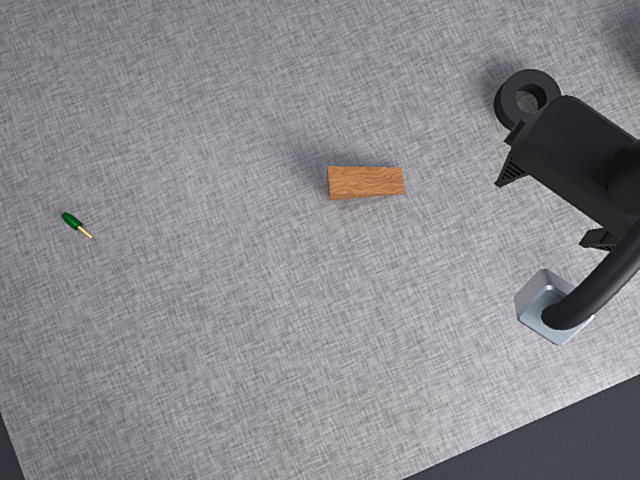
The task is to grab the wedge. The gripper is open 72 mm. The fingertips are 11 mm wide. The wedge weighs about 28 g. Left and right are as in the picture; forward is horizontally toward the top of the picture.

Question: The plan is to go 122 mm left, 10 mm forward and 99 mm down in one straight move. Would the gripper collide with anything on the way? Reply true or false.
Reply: true
